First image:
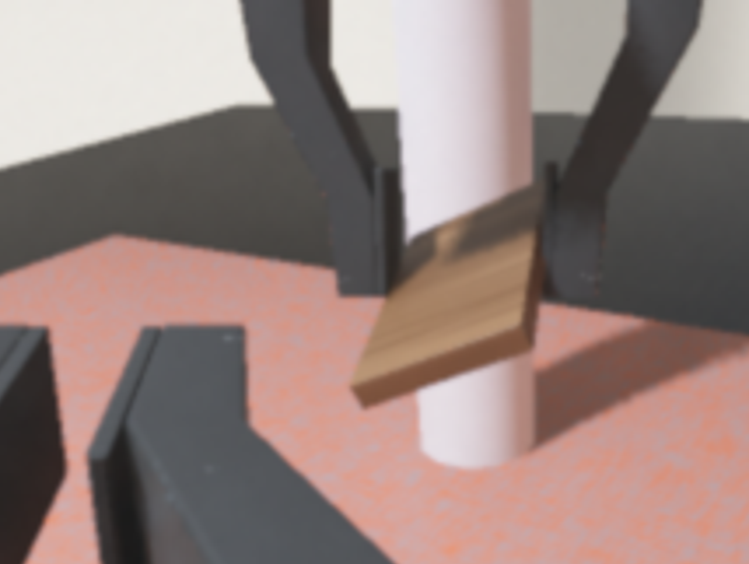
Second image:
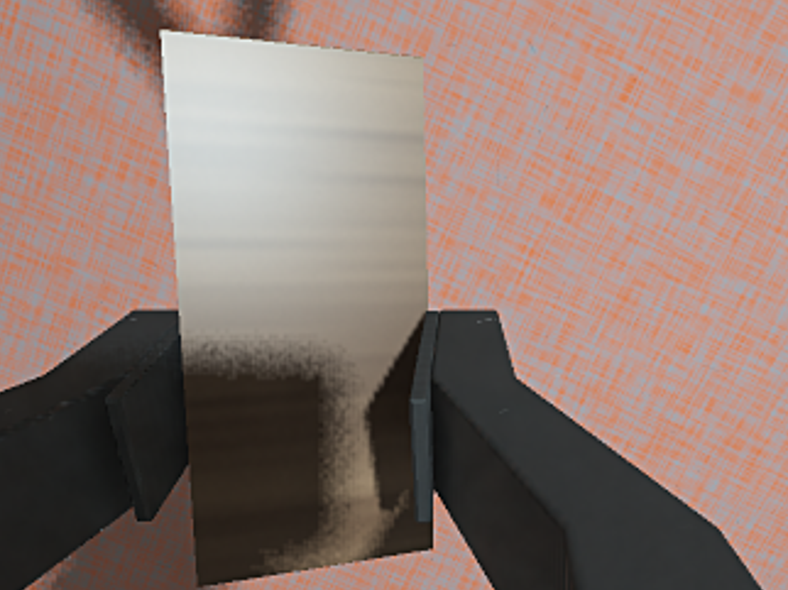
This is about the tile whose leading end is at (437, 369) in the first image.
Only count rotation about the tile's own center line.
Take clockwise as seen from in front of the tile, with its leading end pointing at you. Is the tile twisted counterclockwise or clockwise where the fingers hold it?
counterclockwise
